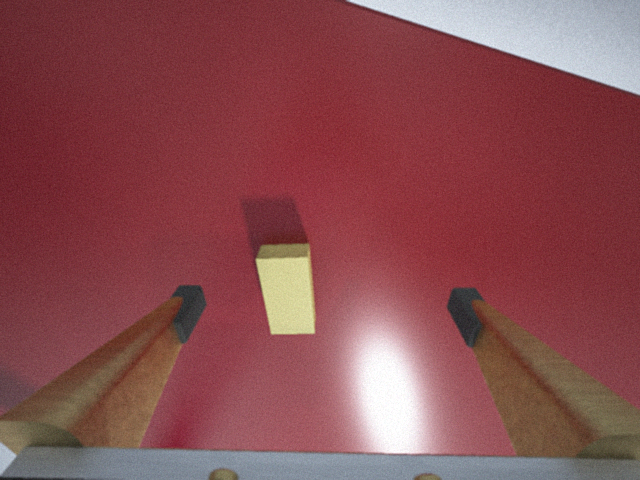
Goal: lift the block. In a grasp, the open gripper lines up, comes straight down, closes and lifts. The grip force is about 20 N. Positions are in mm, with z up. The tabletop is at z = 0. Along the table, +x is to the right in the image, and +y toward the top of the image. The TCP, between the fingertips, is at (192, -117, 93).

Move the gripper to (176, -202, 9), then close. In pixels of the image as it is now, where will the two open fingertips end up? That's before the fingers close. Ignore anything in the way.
(249, 304) and (361, 306)

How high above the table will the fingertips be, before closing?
9 mm

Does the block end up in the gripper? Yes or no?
Yes

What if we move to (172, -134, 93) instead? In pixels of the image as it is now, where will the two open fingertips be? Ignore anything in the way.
(165, 326) and (388, 329)

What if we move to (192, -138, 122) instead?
(183, 408) and (469, 413)
